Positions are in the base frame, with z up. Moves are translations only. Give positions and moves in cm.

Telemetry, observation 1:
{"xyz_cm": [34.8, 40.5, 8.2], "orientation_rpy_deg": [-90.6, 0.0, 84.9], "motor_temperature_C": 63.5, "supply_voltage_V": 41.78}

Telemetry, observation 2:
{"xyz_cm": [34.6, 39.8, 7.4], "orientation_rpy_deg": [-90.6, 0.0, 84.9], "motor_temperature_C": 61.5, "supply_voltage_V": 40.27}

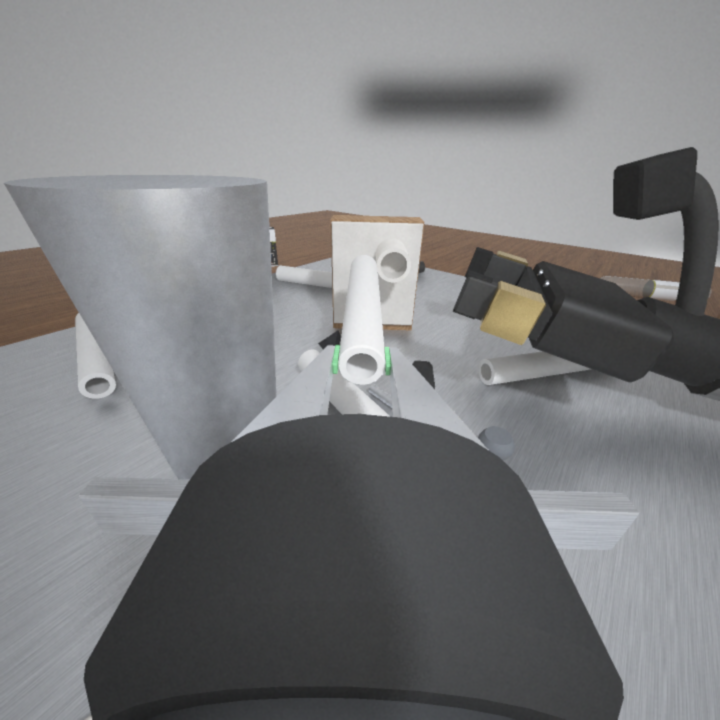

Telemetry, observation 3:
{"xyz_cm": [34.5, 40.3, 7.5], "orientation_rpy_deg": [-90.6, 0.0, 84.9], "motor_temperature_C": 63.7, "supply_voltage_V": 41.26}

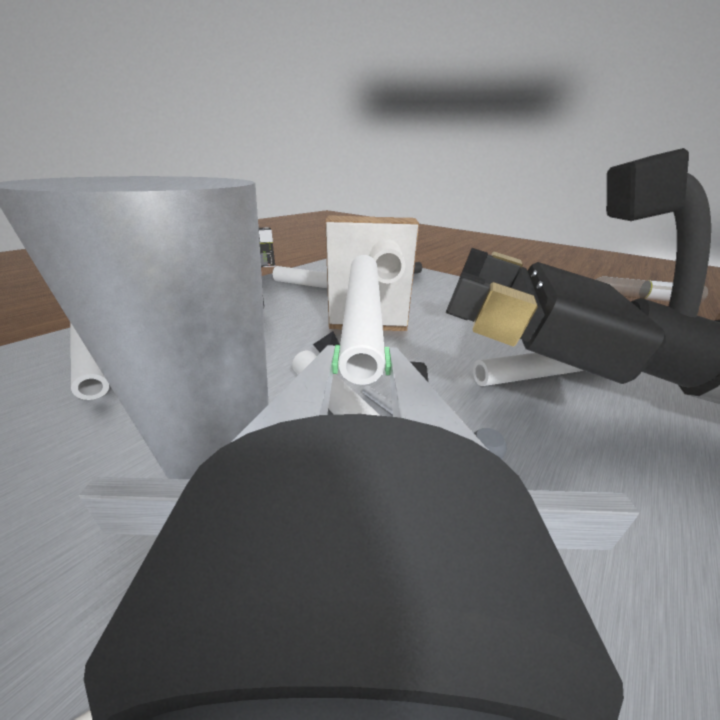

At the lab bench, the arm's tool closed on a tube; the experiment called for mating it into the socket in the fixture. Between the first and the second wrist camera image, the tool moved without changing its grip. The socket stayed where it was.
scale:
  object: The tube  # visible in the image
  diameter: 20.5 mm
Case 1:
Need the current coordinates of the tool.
[34.5, 40.3, 7.5]
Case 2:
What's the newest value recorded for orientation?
[-90.6, 0.0, 84.9]
